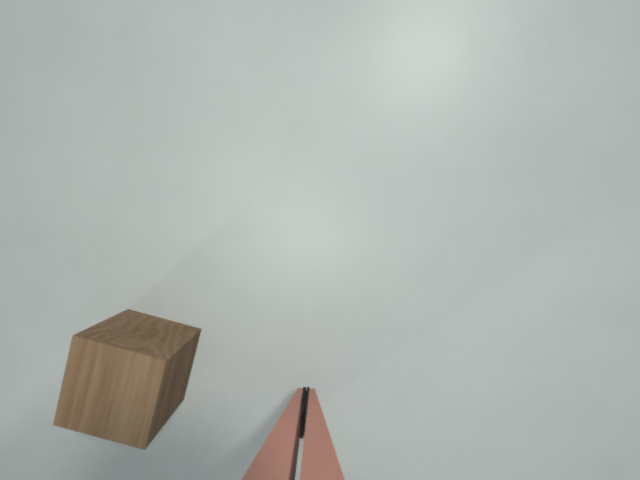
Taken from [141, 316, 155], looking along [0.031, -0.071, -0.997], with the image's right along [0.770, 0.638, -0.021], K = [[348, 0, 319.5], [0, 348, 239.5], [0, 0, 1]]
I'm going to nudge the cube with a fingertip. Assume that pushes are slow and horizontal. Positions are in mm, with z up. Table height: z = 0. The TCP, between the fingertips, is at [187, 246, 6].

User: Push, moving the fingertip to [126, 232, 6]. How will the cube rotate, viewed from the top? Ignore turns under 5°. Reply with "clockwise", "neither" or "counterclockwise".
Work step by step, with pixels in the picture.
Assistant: The push goes from [305, 401] to [178, 338].
In the picture, it goes mostly left.
The center of mass is at [135, 371]. Projected to the push's height, it's at [150, 359].
The push's line passes above the center of mass.
Pushing left, above the center of mass, turns it counterclockwise.
Answer: counterclockwise
